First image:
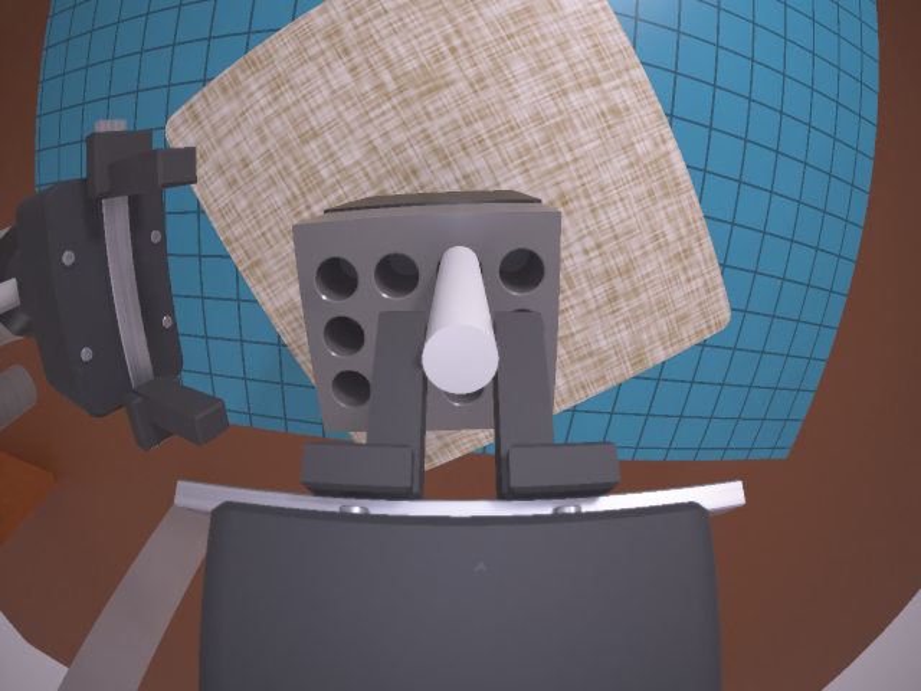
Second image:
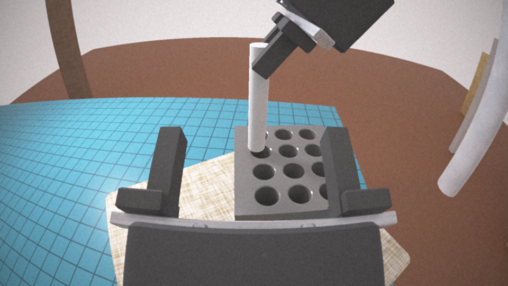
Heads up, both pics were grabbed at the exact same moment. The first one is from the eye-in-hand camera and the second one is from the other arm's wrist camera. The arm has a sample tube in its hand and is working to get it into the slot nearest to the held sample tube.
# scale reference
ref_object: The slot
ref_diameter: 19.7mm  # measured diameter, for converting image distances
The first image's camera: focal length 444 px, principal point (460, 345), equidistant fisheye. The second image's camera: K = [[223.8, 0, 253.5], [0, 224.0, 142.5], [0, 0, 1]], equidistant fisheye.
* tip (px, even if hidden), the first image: (459, 264)
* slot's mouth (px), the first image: (458, 273)
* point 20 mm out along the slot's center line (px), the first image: (458, 285)
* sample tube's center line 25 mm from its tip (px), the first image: (459, 278)
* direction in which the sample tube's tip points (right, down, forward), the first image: [0.00, -0.38, 0.93]
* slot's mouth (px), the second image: (261, 151)
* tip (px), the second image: (256, 147)
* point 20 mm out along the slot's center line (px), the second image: (262, 134)
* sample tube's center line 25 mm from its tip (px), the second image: (257, 125)
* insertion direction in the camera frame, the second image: [-0.03, 0.78, 0.62]
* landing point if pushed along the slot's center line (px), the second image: (256, 150)
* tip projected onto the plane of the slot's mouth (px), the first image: (459, 262)

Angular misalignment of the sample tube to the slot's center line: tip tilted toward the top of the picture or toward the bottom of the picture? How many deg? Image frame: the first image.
0.0°

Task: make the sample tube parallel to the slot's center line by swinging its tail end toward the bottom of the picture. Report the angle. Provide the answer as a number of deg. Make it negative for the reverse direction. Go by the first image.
0.0

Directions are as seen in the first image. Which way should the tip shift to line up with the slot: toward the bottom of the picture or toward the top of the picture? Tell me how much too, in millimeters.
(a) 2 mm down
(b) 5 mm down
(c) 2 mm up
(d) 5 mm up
b

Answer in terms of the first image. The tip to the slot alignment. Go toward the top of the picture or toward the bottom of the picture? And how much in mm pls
5 mm down

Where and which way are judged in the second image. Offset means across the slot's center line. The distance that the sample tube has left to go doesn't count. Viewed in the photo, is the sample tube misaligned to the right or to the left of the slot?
Left

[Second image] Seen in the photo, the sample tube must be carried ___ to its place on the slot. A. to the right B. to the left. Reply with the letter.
A
